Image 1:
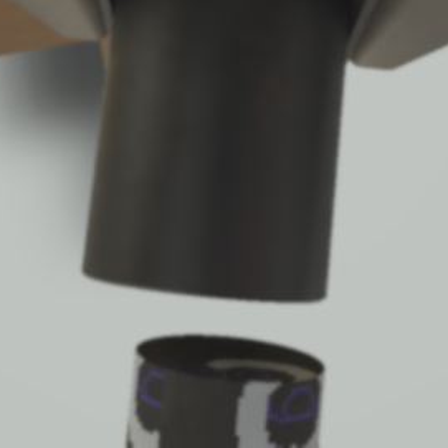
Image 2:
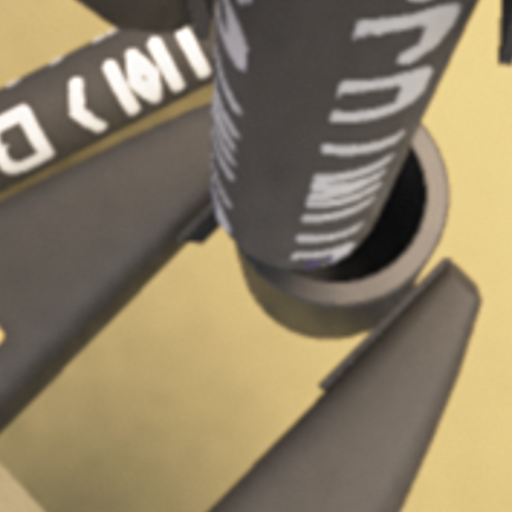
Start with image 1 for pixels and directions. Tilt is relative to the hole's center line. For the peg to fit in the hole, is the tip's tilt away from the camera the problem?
No
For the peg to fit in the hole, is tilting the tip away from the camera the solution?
Yes
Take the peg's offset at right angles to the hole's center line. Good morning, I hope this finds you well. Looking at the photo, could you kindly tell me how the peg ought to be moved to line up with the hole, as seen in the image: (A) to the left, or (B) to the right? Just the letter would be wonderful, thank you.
A
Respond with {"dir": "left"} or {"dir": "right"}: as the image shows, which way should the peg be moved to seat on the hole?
{"dir": "left"}
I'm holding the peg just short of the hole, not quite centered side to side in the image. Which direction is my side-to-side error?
Rightward.
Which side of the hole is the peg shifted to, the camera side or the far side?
The camera side, 3.3 mm.
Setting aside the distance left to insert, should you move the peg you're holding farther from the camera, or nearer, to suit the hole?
Farther
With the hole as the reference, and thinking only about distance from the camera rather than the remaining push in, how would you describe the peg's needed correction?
Further from the camera
